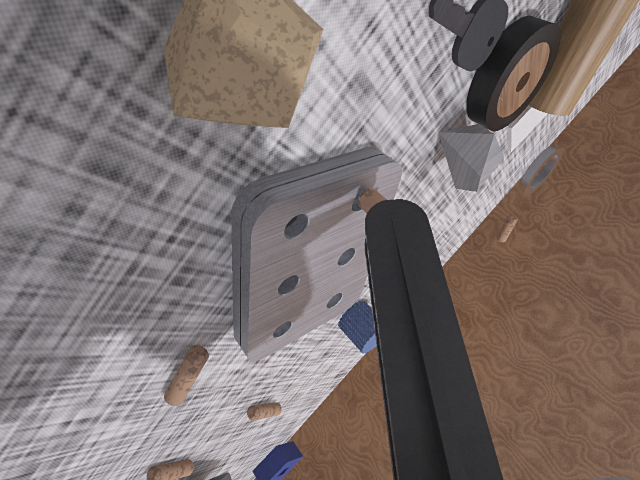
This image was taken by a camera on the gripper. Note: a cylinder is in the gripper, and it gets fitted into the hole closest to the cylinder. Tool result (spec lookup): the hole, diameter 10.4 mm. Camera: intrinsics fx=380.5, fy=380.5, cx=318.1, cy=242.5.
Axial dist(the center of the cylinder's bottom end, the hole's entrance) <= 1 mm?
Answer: yes
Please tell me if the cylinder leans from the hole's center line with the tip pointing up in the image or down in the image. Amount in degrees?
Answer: up, 1°
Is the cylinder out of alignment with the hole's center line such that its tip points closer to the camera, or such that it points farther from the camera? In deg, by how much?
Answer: farther, 1°
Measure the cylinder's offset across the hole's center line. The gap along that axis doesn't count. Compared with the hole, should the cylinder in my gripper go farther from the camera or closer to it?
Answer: It should go farther from the camera.
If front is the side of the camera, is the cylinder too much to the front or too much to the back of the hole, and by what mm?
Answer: Too much to the front, 2.4 mm.
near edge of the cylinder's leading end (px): [361, 193]
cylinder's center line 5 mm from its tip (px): [372, 203]
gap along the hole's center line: 0.7 mm
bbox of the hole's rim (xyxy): [352, 190, 372, 211]
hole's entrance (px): [362, 201]
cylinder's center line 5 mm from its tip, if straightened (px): [373, 203]
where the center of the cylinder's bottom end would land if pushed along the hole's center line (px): [363, 195]
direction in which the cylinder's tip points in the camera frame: [-0.59, -0.61, 0.53]
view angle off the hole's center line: 60°
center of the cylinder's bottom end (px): [364, 196]
